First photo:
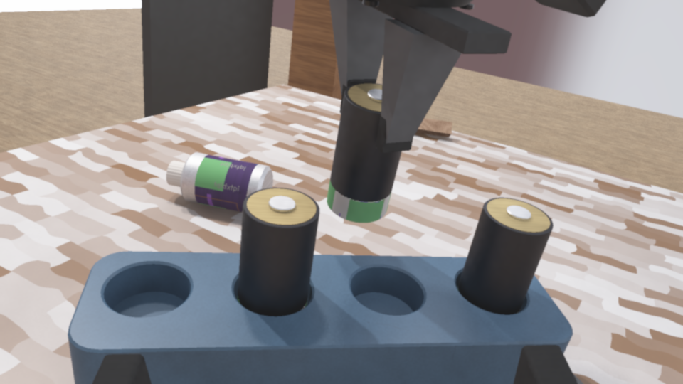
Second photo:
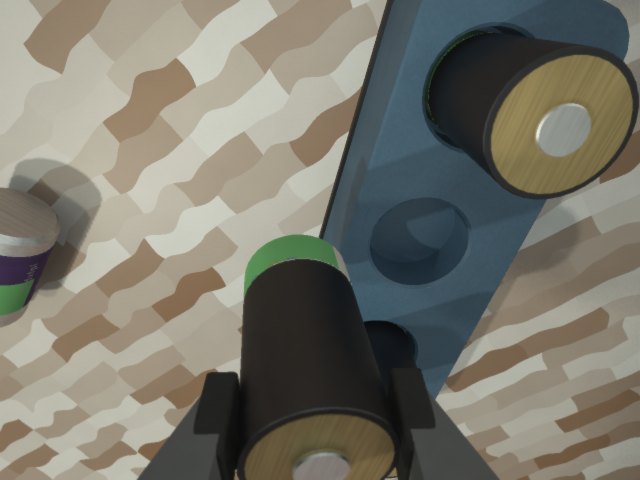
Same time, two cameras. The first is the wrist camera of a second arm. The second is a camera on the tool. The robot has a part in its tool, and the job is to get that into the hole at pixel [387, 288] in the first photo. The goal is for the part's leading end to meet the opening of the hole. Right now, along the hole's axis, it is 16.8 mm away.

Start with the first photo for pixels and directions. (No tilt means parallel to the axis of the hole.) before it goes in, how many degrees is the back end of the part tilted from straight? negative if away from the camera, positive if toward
+6°

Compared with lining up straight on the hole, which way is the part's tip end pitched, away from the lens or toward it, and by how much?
Away from the lens, 6°

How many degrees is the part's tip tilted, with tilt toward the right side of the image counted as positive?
-2°

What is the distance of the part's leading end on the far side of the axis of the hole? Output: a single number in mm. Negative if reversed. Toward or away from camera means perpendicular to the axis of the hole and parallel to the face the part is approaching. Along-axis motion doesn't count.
30.1

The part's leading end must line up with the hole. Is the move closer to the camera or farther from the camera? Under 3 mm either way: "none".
closer

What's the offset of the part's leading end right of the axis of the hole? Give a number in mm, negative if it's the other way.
-19.0

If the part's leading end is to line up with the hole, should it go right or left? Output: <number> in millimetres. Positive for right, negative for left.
19.0
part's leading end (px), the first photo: (356, 204)
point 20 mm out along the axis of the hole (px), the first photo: (397, 246)
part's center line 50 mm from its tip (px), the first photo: (379, 97)
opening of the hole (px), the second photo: (419, 246)
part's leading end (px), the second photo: (296, 277)
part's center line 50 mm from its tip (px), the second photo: (320, 464)
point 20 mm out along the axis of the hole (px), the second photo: (437, 285)
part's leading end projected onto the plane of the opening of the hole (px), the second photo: (297, 245)
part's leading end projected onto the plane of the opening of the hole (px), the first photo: (350, 236)

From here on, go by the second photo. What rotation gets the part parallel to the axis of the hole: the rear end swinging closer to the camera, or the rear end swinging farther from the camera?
closer

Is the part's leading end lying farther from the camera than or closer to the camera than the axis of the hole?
closer
